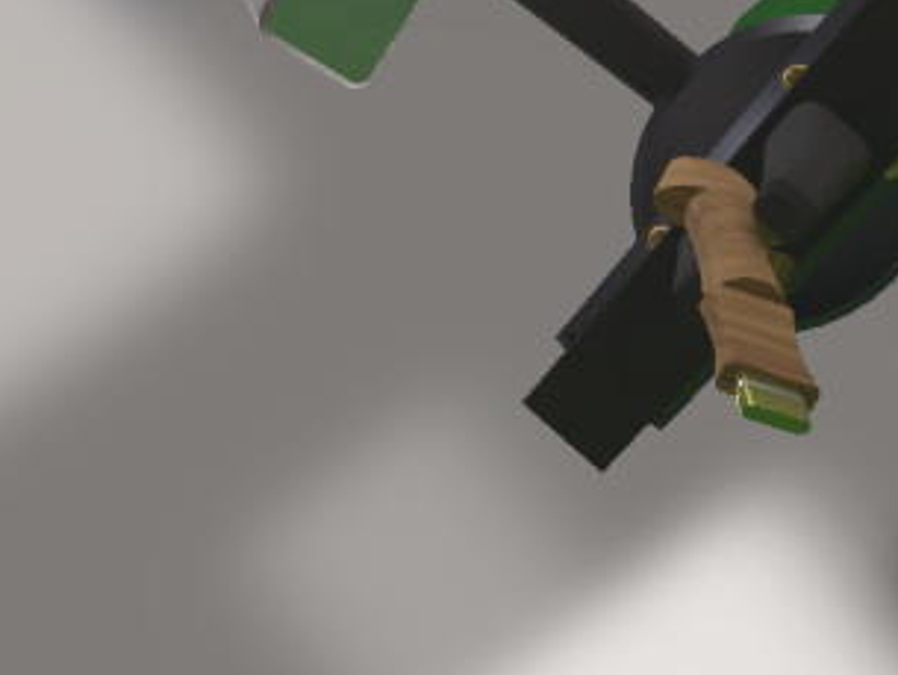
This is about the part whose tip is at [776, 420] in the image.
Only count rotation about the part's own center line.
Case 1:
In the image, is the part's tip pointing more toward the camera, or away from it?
Toward

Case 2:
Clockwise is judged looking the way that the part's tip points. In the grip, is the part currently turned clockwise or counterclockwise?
Clockwise
